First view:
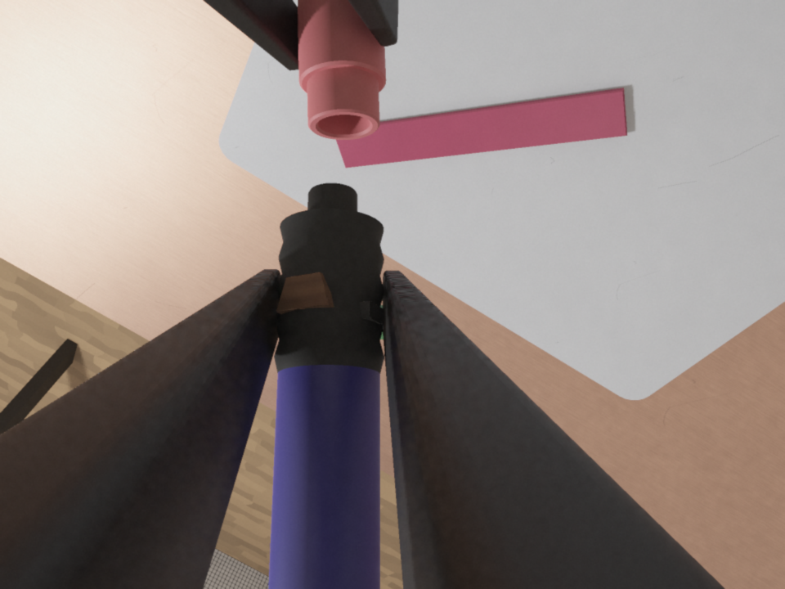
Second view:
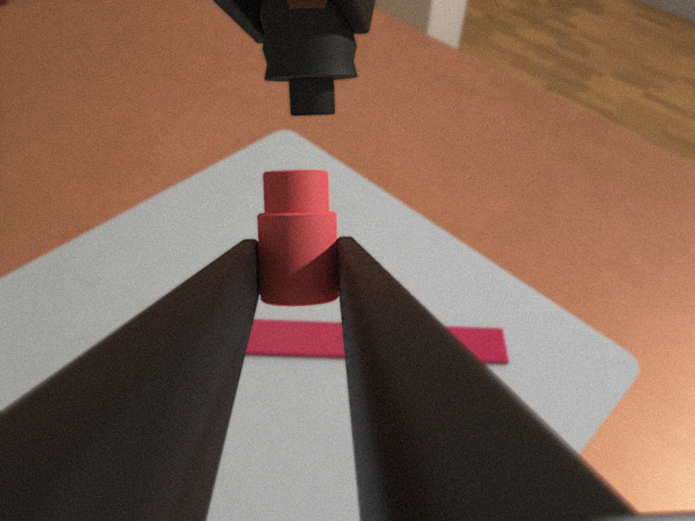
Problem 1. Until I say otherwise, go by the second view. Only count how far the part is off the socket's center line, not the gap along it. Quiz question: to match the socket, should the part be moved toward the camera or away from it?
Toward it
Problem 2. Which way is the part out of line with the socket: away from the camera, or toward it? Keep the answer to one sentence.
It is out of line away from the camera.
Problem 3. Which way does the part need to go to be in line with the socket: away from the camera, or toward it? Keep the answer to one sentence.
It needs to go toward the camera.
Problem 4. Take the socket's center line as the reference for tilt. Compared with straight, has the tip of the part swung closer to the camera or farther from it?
farther
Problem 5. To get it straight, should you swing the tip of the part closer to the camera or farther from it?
closer
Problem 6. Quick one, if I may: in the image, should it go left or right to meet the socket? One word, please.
left
